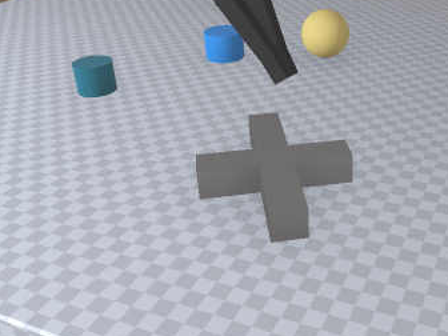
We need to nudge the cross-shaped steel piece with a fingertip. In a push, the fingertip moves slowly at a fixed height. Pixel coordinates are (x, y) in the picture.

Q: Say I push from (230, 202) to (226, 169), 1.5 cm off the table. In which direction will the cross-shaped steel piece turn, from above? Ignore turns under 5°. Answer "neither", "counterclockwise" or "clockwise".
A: clockwise

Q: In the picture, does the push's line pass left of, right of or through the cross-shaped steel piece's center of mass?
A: Left of it
